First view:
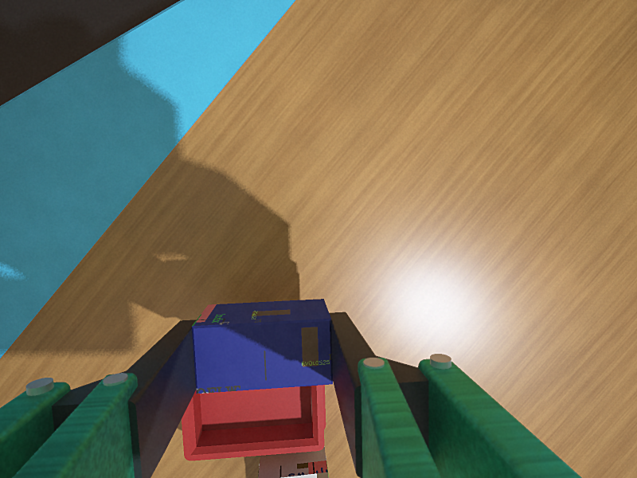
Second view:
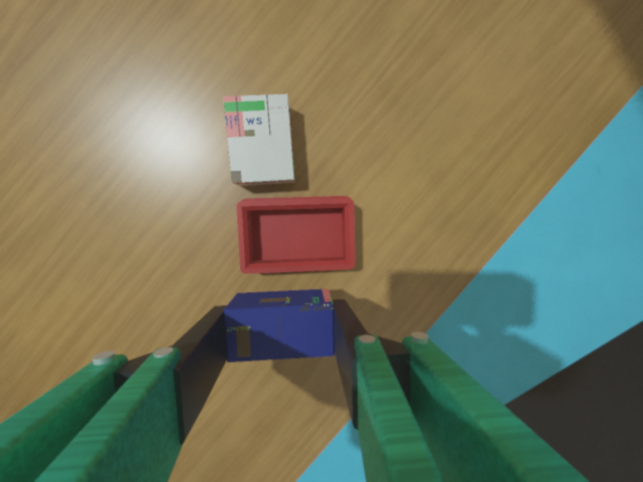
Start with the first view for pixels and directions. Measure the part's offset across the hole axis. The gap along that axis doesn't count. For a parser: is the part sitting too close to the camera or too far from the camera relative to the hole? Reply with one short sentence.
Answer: It is too close to the camera.
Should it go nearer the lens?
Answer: No
